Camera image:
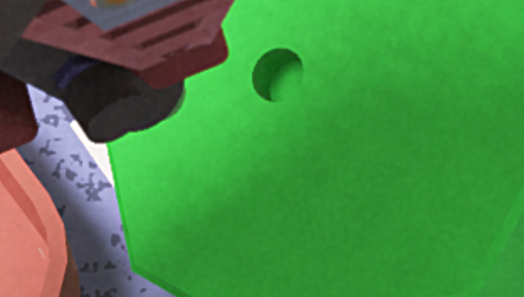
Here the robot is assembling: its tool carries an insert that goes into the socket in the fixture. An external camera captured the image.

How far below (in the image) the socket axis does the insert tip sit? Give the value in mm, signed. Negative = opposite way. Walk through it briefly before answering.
Tip at [161, 94], socket at [277, 74]
Gap along the axis ≈ 30.8 mm
Pushed straight in, it lands at [263, 154]
Its miss has a component of 78.2 px down in the image
Scale that way ≈ 7.08 px/mm
Offset = 78.2 / 7.08 = 11.0 mm
=> 11.0
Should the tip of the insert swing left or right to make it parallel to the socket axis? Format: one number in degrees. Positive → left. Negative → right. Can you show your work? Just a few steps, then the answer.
Tip at [161, 94]
10 mm back along its center line: [122, 71]
If it were straight, that would be at [122, 71]
The difference has a component of 0.0 px right
At about 7.79 px/mm, that's 0.0 / 7.79 = 0.0 mm
Its back end leans asin(0.0 / 10) = 0° that way
=> 0
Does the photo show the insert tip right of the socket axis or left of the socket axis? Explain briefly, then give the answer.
Tip at [161, 94], socket at [277, 74]
Gap along the axis ≈ 30.8 mm
Pushed straight in, it lands at [263, 154]
Its miss has a component of 13.4 px left
Scale that way ≈ 6.8 px/mm
Offset = 13.4 / 6.8 = 2.0 mm
=> Left
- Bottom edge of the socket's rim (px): [277, 101]
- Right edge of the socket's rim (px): [303, 71]
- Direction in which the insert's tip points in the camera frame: [0.37, 0.24, 0.90]
